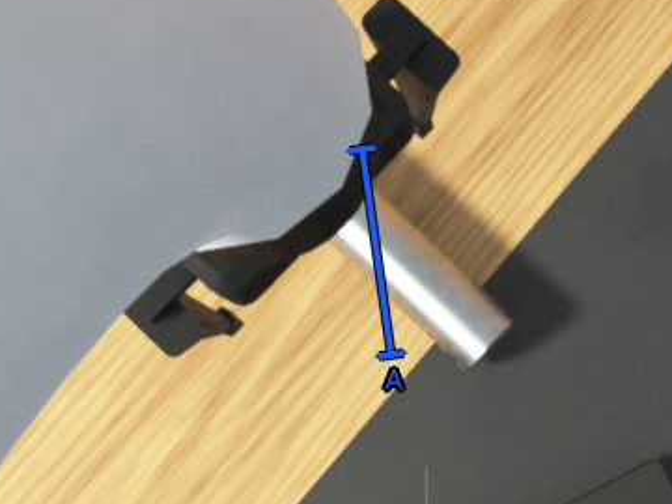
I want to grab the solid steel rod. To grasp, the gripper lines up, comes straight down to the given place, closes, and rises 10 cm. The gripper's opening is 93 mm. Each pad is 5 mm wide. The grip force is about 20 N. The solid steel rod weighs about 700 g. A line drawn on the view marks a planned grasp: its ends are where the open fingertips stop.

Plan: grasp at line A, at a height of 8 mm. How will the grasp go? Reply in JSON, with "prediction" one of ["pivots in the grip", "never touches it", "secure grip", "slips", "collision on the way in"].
{"prediction": "pivots in the grip"}
